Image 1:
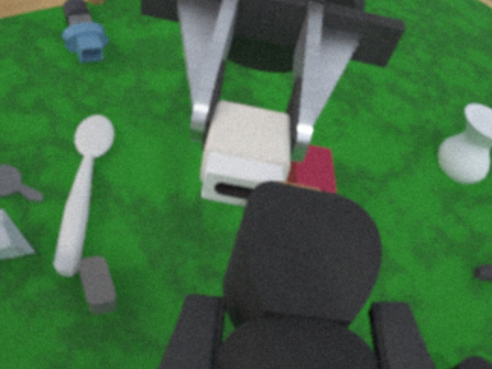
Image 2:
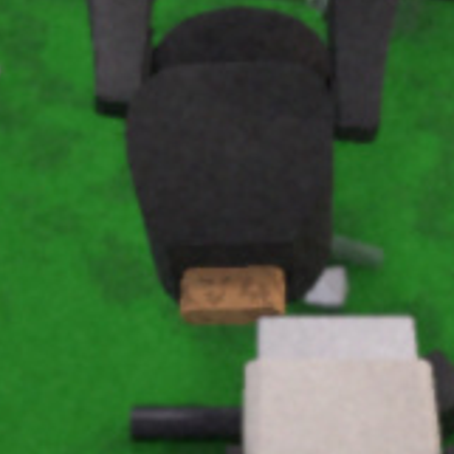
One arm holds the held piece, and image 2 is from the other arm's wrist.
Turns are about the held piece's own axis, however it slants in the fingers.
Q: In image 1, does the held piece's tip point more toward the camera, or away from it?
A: Away
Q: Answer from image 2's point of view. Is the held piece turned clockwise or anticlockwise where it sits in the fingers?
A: Anticlockwise
